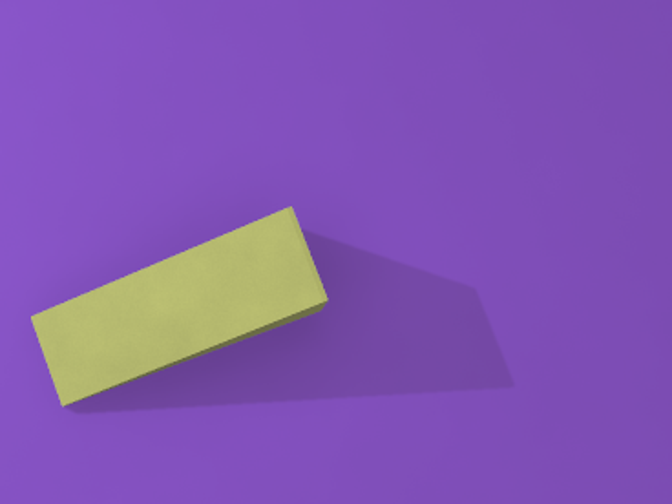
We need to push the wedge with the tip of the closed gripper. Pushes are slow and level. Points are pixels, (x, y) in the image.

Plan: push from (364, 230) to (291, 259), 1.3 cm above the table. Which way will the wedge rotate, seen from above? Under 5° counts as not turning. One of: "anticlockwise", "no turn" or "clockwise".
no turn
